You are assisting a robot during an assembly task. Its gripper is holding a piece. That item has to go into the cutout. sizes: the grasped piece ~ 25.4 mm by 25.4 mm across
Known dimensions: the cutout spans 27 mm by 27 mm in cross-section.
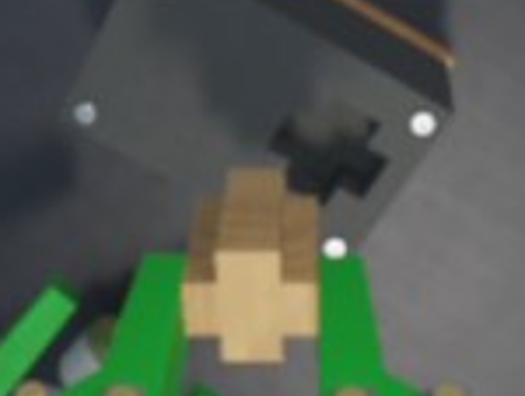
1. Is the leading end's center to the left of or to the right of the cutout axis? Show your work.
Leading end at [258, 219], cutout at [328, 154]
Gap along the axis ≈ 23.7 mm
Pushed straight in, it lands at [271, 170]
Its miss has a component of 52.6 px left
Scale that way ≈ 4.15 px/mm
Offset = 52.6 / 4.15 = 12.7 mm
Answer: left
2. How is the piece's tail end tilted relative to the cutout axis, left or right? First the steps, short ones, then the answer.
Leading end at [258, 219]
30 mm back along its center line: [251, 298]
If it were straight, that would be at [238, 298]
The difference has a component of 12.4 px right
At about 5.18 px/mm, that's 12.4 / 5.18 = 2.4 mm
Its tail end leans asin(2.4 / 30) = 5° that way, so its leading end points left
Answer: right
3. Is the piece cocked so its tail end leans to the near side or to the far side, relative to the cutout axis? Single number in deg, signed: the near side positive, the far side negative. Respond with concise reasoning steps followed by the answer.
If it were straight, the piece would be seen about 32° from end-on
It's seen about 31° from end-on
Its tail end leans 32 - 31 = 1° to the near side, so its leading end points to the far side
Answer: 1
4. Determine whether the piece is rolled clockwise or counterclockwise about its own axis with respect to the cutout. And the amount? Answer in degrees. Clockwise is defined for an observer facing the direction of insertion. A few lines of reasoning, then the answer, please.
Across its leading end, its midline runs from [201, 219] to [316, 219]
Matched to the cutout, that would run from [207, 194] to [308, 244]
So it's rolled about 30° counterclockwise
Answer: 30° counterclockwise
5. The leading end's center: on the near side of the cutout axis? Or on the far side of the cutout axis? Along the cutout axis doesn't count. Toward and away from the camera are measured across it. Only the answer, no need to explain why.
far side
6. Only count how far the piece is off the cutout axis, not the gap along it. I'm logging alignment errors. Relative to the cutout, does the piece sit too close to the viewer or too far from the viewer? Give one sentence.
It sits too far from the viewer.
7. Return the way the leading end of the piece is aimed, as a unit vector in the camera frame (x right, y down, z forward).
[0.00, -0.47, 0.88]
